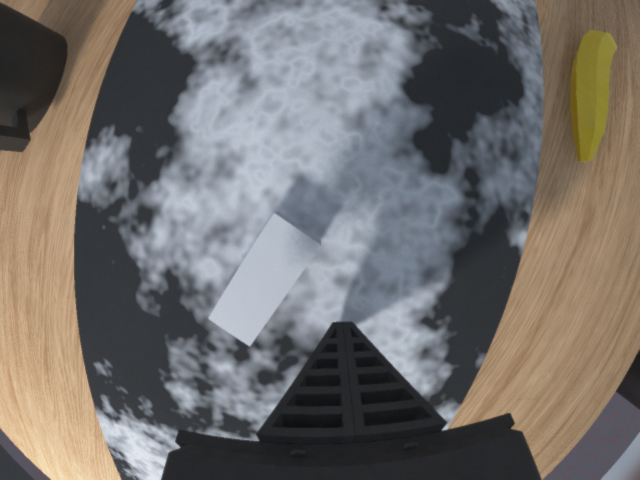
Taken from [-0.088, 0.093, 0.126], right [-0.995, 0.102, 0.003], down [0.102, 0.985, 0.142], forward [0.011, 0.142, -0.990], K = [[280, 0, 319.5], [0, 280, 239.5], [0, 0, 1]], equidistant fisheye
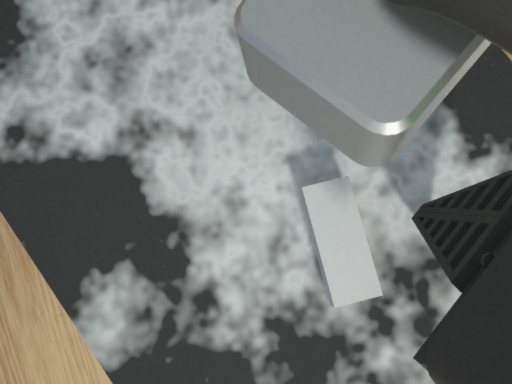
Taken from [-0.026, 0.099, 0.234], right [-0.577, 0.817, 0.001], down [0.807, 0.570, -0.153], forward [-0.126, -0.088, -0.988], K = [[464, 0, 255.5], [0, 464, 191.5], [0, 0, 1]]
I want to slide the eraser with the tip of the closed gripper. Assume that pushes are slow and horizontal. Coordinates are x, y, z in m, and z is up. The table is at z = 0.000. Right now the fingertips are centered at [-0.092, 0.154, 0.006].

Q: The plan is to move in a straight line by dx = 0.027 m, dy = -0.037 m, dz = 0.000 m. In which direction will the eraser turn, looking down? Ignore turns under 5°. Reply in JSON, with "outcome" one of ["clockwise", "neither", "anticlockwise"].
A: {"outcome": "anticlockwise"}
